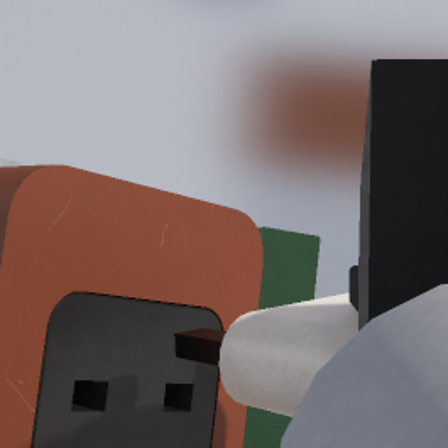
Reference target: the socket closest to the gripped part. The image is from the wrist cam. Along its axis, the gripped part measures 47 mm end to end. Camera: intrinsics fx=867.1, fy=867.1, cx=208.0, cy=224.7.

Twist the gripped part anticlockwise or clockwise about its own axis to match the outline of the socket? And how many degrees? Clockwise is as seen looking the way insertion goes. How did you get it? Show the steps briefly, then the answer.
Across its leading end, its midline runs from x=235, y=320 to x=236, y=343
Matched to the socket, that would run from x=237, y=320 to x=234, y=343
So it's rolled about 13° anticlockwise
Answer: Clockwise, 13°
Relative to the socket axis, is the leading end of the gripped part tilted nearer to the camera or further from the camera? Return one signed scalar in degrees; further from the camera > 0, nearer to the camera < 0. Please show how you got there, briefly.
If it were straight, the gripped part would be seen about 49° from end-on
It's seen about 43° from end-on
Its tail end leans 49 - 43 = 6° nearer to the camera, so its leading end points further from the camera
Answer: 6
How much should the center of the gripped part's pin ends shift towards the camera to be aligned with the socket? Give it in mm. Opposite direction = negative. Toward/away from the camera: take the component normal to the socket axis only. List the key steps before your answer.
Leading end at x=235, y=331, socket at x=136, y=397
Gap along the axis ≈ 15.6 mm
Pushed straight in, it lands at x=173, y=323
Its miss has a component of 23.5 px further from the camera
Scale that way ≈ 3.83 px/mm
Offset = 23.5 / 3.83 = 6.1 mm
Answer: 6.1
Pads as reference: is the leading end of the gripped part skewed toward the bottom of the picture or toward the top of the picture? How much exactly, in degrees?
Down, 3°
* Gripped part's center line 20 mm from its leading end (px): x=319, y=345
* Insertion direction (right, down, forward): [-0.73, -0.02, 0.68]
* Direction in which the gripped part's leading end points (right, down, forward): [-0.65, -0.01, 0.76]
